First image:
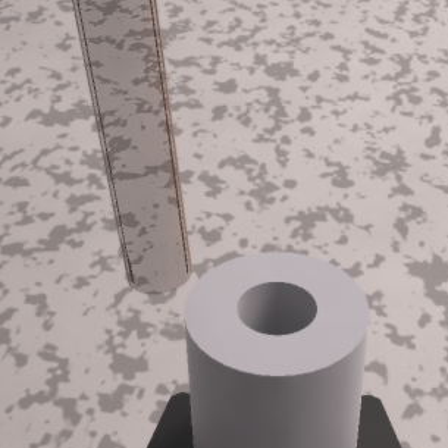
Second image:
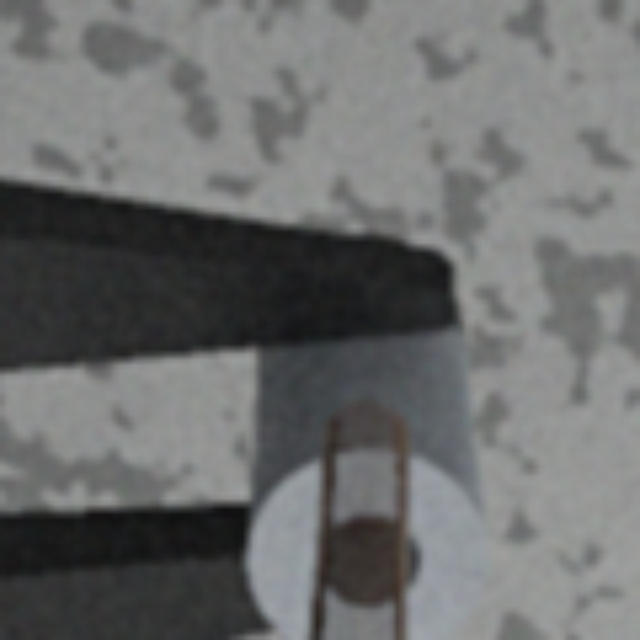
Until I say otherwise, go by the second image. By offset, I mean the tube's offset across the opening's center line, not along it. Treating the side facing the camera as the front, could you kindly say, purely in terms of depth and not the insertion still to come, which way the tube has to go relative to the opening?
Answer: Toward the back
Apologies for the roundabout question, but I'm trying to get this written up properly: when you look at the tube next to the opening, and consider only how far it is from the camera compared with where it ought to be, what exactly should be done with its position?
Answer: Move it farther from the camera
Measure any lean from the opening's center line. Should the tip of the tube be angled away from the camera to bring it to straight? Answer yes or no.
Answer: no
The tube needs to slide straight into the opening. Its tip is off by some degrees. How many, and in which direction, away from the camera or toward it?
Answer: 3 degrees, away from the camera.
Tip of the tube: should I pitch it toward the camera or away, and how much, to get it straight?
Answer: Toward, 3°
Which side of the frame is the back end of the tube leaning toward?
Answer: Left
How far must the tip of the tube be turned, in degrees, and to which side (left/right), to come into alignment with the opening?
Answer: 2 degrees, left
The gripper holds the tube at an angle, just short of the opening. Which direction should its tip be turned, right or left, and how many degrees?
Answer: Left, 2 degrees
